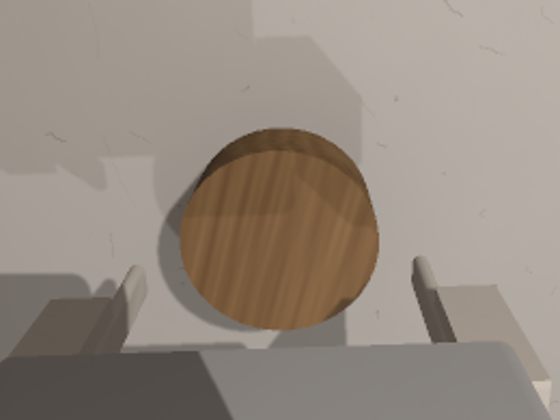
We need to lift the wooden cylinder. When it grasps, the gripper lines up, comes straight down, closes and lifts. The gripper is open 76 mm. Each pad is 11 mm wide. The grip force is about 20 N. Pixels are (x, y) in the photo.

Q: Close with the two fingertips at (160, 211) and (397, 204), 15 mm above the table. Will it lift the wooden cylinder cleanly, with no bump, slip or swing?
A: Yes
